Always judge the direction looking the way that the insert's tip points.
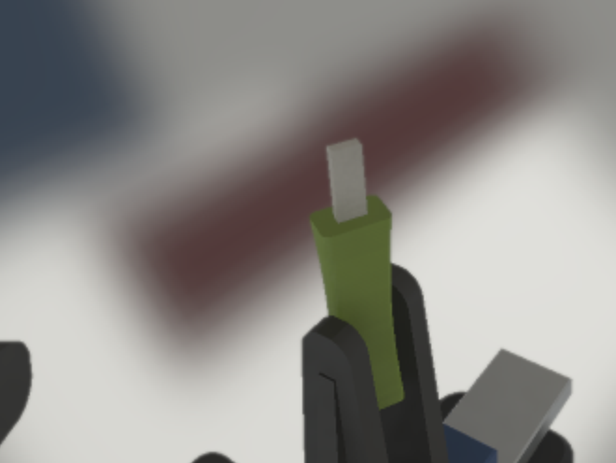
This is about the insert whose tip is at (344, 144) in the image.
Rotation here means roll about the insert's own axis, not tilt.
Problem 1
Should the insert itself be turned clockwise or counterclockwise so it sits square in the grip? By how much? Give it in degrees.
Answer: clockwise, 30°
